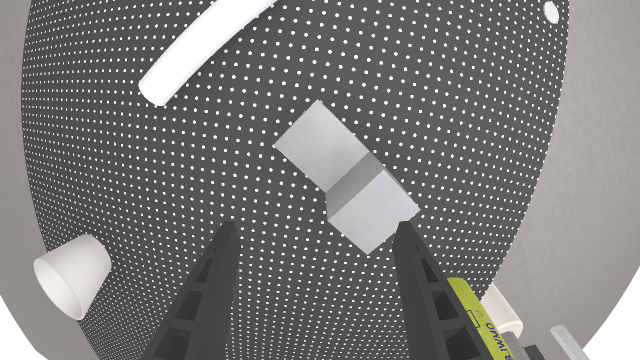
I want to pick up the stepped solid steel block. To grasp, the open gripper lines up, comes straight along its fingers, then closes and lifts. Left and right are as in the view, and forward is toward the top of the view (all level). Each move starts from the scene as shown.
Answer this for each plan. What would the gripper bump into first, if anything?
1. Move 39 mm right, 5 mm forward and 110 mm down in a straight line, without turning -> The stepped solid steel block
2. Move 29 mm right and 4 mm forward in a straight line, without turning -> Nothing
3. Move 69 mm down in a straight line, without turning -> The stepped solid steel block
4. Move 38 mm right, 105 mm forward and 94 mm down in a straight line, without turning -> Nothing
